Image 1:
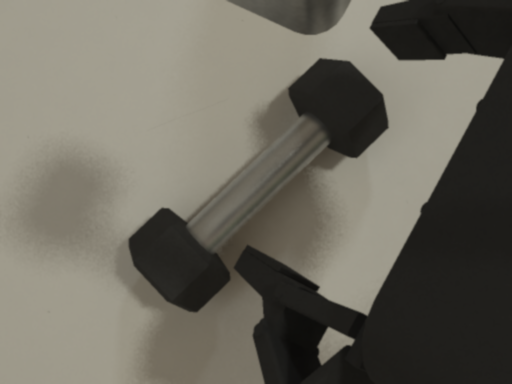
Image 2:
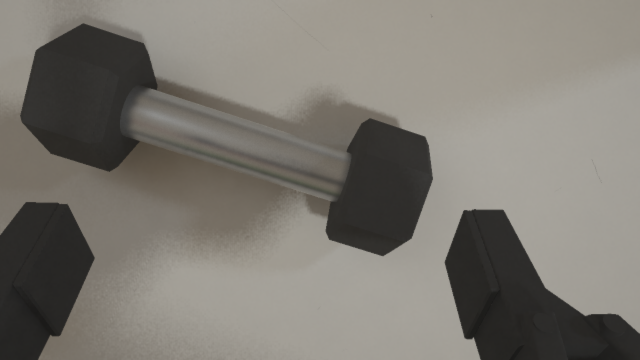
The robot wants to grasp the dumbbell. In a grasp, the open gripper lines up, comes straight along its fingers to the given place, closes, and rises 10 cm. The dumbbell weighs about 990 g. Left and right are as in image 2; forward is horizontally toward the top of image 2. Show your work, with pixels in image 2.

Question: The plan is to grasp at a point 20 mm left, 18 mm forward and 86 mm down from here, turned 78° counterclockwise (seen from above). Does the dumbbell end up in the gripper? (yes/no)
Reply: Open fingertips: (221, 257) and (266, 38)
Their height above the table: 21 mm
Way in: clear.
The fingers overlap it by 29 mm from their tips.
Width at the pads: 25 mm
Once gripped, the pads press on it about 5° from head-on.
Weight: about 990 g
Center of mass: (239, 145)
The pads can hold that.
Answer: yes
